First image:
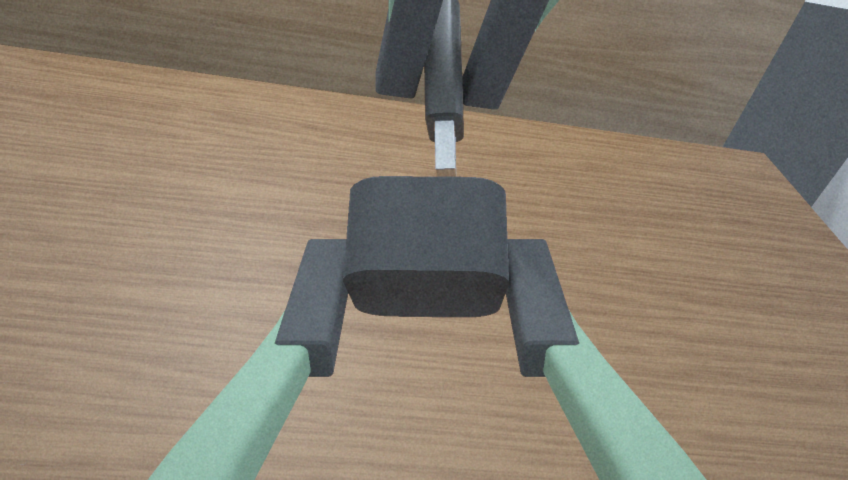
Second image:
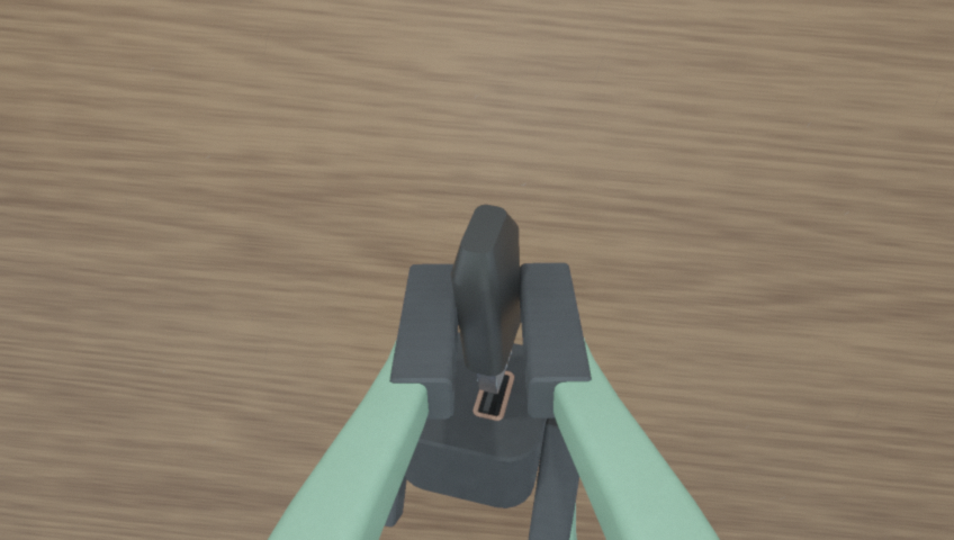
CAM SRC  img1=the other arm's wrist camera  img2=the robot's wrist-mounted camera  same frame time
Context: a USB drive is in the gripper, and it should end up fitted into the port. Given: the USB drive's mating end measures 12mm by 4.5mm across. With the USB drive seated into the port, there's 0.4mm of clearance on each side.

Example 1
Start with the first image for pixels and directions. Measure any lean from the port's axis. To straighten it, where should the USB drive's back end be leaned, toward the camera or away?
It should be leaned away from the camera.

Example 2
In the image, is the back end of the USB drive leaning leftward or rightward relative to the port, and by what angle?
Leftward, 2°

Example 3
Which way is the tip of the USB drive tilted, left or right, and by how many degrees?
Right, 2 degrees

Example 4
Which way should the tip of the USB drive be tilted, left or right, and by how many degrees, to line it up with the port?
Left, 2 degrees
